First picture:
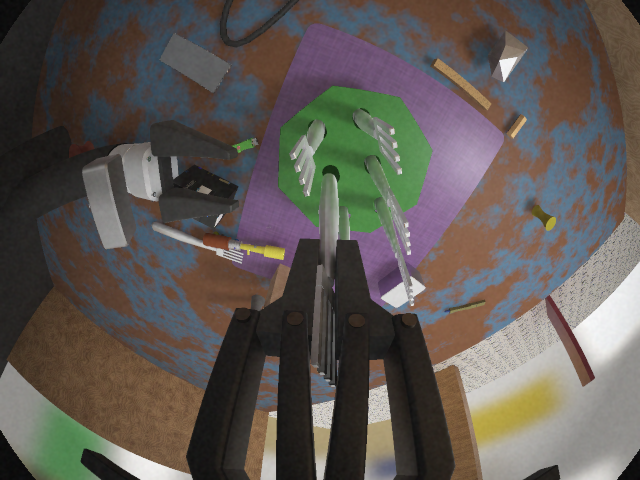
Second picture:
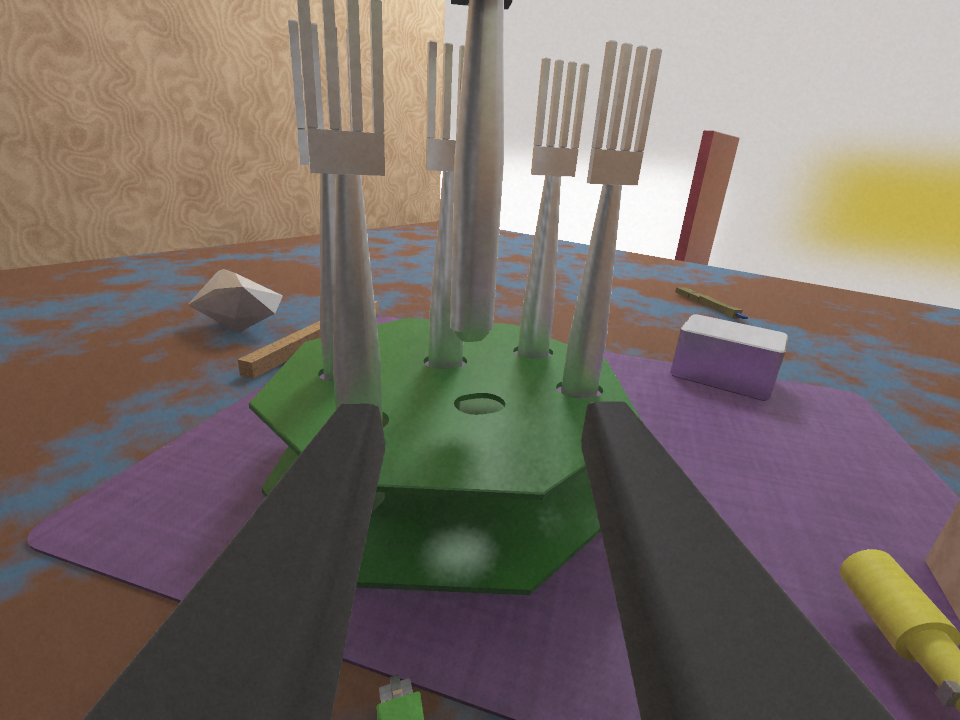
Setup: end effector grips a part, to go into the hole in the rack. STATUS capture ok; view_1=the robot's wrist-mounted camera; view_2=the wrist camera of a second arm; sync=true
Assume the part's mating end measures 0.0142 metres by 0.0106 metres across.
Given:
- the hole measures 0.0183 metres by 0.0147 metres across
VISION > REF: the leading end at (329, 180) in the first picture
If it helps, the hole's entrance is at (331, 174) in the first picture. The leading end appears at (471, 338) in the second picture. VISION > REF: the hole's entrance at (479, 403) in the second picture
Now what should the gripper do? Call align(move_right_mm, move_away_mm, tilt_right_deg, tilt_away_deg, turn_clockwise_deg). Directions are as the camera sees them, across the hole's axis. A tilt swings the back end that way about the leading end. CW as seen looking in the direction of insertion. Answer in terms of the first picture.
align(0.9, 4.3, 0, 1, 1)
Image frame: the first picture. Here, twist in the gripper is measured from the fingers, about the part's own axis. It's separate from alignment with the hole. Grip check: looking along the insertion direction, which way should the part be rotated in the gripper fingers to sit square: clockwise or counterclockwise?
Clockwise
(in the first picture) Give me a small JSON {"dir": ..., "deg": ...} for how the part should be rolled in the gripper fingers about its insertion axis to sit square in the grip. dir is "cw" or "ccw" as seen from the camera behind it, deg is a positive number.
{"dir": "cw", "deg": 18}
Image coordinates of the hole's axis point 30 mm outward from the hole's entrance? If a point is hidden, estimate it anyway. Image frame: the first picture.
(330, 188)
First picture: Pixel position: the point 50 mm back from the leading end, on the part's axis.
(329, 210)
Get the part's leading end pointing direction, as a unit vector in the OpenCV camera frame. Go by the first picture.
[0.02, -0.56, 0.83]
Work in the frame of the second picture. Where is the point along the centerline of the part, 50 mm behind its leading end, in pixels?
(478, 174)
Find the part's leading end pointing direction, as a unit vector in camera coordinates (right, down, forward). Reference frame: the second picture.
[-0.05, 0.92, 0.40]
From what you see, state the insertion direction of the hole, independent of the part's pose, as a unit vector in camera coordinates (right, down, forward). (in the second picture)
[-0.06, 0.91, 0.40]
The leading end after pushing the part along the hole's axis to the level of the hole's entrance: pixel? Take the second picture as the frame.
(467, 404)
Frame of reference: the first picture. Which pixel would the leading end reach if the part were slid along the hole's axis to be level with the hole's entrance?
(330, 170)
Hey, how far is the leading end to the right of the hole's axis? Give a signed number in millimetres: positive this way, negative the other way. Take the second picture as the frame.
-4.2
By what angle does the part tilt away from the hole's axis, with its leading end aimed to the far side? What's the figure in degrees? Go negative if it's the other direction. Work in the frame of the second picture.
0
